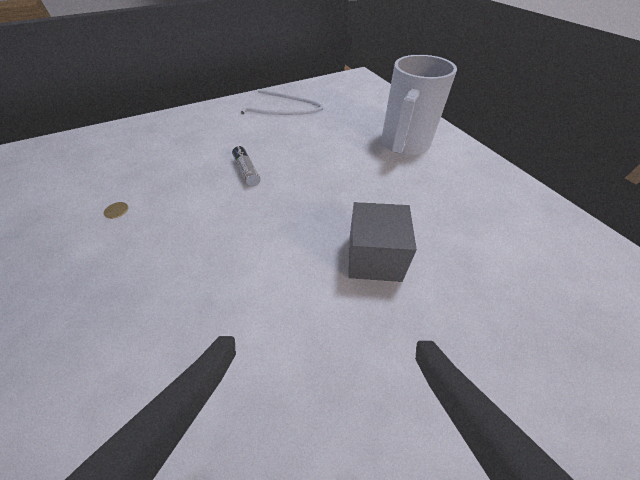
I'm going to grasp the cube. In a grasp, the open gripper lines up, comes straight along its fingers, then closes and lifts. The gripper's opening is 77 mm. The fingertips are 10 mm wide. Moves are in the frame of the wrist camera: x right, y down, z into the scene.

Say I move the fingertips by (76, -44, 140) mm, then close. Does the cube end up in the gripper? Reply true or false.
false
